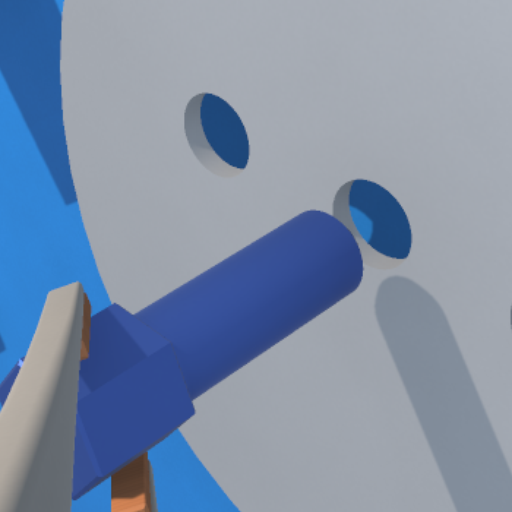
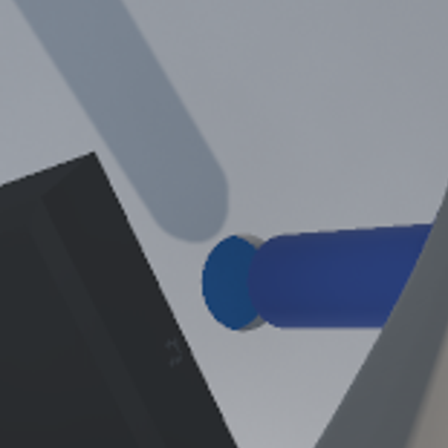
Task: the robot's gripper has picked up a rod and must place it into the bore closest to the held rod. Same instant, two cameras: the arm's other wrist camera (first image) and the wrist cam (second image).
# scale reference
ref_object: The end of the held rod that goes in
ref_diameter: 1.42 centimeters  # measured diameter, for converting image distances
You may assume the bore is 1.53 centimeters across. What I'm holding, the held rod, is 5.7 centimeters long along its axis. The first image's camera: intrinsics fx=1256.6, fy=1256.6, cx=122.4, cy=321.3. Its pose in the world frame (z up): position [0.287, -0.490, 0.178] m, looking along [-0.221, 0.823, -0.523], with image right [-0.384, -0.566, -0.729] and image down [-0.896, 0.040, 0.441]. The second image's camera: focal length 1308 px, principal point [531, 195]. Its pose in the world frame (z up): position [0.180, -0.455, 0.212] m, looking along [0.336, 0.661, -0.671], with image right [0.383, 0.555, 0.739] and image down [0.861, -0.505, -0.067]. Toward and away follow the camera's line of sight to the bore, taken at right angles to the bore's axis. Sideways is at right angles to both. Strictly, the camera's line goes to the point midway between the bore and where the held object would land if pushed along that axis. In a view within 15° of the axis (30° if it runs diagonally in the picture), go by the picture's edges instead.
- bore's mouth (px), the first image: [371, 225]
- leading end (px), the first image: [331, 249]
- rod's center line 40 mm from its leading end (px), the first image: [140, 372]
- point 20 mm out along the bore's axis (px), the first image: [285, 279]
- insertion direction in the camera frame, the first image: [0.73, -0.44, 0.52]
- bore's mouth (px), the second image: [243, 282]
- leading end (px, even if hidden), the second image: [281, 281]
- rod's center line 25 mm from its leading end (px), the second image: [392, 277]
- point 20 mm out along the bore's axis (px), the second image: [325, 279]
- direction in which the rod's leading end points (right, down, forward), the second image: [-0.74, 0.07, 0.67]
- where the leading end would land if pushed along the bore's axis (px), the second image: [243, 283]
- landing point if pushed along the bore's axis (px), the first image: [371, 224]
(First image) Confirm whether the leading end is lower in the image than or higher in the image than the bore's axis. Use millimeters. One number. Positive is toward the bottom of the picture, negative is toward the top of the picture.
-0.1
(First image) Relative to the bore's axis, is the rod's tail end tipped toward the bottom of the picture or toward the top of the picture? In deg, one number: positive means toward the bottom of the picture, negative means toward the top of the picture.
0
